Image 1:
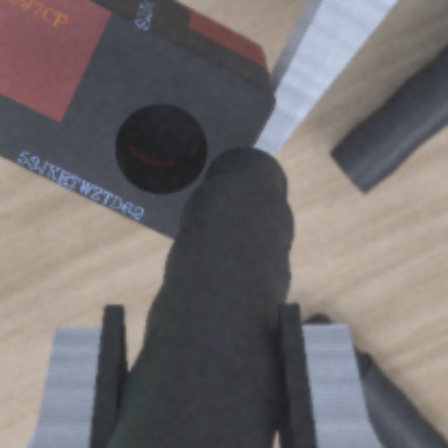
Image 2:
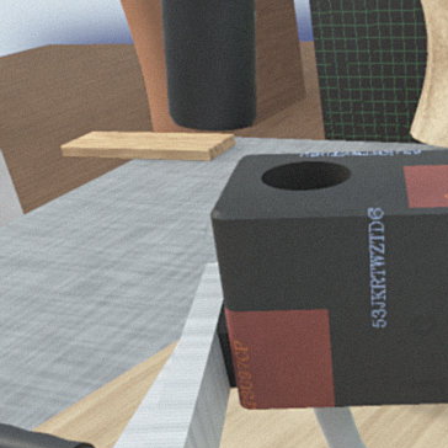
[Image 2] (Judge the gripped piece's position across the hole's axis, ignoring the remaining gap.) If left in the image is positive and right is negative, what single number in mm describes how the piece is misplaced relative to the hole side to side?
+9.1 mm
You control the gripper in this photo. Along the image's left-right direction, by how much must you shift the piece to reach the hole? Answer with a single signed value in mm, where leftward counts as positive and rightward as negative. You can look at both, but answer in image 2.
-9.1 mm
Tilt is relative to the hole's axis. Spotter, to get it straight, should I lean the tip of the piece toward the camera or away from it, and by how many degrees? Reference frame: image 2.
Away from the camera, 2°
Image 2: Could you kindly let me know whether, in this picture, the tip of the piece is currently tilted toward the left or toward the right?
The tip is tilted toward the left.
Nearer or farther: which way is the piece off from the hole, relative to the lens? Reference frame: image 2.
Nearer
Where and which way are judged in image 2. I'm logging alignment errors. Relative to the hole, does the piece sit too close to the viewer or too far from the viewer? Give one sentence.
It sits too close to the viewer.
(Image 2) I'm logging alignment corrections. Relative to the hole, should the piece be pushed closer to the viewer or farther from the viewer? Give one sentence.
It should be pushed farther from the viewer.
